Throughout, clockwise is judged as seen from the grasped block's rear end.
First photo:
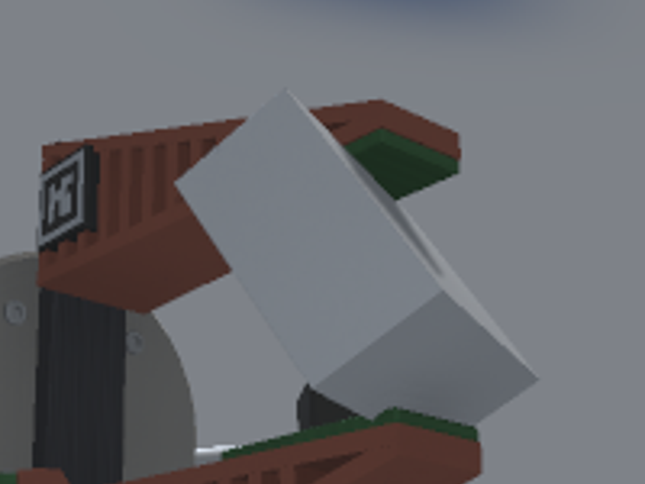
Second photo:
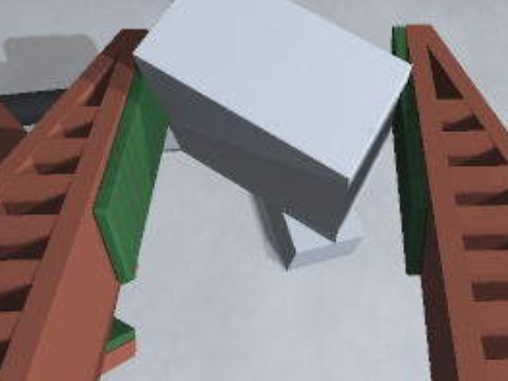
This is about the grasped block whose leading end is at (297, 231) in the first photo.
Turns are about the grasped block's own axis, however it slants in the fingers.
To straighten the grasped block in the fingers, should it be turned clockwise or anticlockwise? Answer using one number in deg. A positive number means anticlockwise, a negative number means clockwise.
30.4

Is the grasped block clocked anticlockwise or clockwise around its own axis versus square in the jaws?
clockwise
